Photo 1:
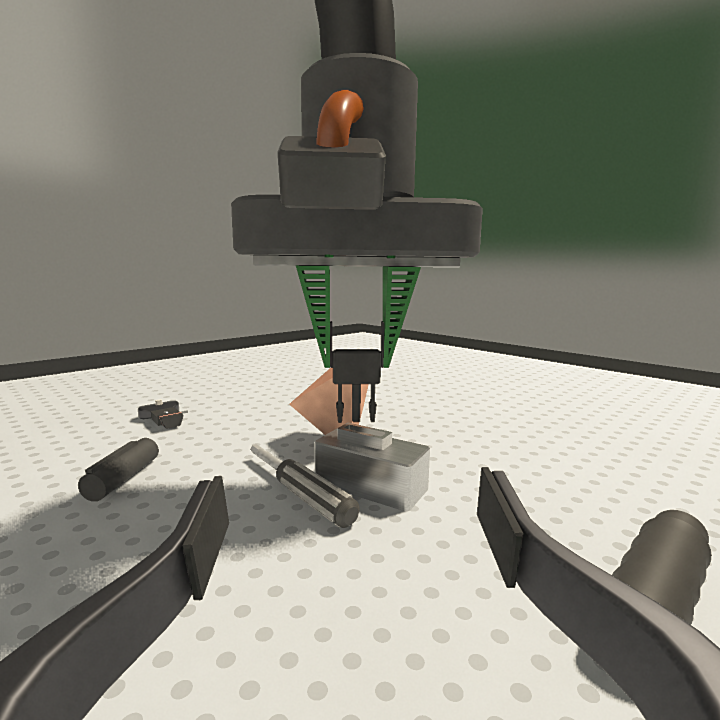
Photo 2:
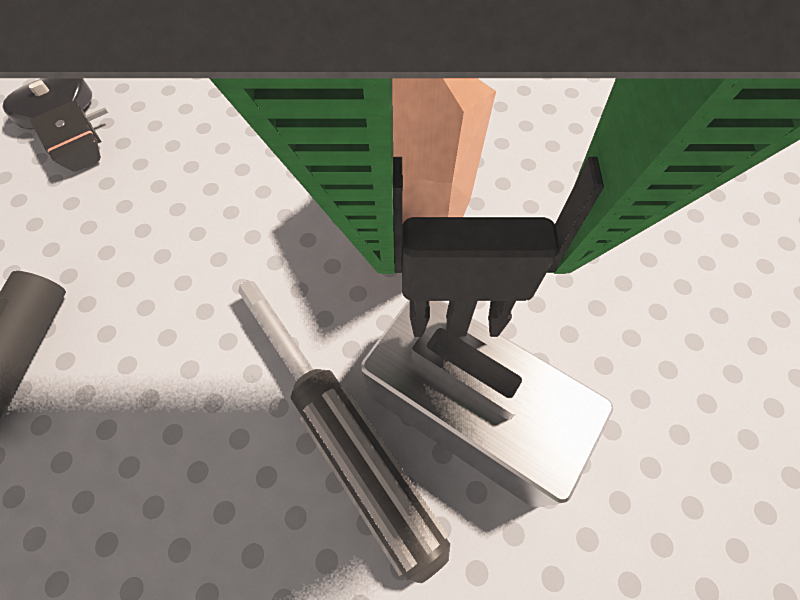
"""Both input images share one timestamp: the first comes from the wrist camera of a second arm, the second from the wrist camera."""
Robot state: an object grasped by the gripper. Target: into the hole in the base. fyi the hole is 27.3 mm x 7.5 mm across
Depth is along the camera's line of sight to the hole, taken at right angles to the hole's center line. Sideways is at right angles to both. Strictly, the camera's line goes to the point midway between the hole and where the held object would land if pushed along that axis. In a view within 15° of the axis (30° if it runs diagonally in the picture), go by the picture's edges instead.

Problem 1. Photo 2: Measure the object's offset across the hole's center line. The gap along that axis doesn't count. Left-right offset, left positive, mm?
8 mm
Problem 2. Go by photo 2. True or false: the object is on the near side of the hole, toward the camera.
False
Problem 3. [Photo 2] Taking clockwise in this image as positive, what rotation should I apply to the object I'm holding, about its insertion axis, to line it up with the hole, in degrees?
+34°
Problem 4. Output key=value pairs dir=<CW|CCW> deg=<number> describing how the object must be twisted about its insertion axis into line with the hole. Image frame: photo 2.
dir=CW deg=34
